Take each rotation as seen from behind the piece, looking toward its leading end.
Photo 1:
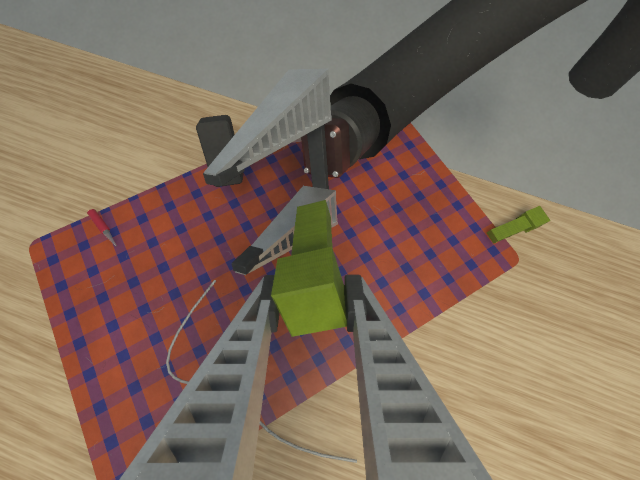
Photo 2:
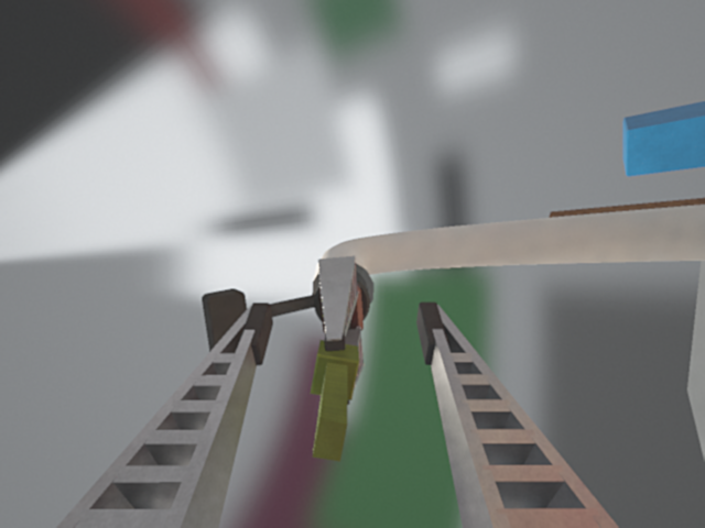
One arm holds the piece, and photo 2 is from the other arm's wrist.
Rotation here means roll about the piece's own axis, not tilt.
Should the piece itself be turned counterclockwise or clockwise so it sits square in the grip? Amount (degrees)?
clockwise, 15.1 degrees
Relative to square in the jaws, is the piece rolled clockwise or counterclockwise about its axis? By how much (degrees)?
counterclockwise, 15.1 degrees
